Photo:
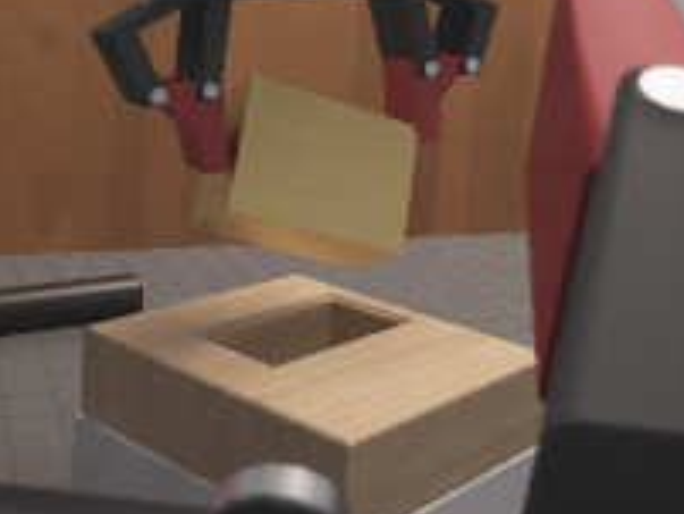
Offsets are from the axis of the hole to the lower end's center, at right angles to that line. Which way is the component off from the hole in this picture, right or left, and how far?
Left, 4.4 mm

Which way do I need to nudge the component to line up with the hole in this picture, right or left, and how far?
Right, 4.4 mm

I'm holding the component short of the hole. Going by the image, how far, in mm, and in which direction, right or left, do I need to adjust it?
4.4 mm, right

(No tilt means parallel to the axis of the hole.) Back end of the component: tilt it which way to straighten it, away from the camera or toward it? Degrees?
Toward the camera, 27°

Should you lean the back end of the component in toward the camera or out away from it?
toward

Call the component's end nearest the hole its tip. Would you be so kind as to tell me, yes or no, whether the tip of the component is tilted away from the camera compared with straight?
No

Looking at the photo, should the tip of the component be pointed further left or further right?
It should be pointed further right.
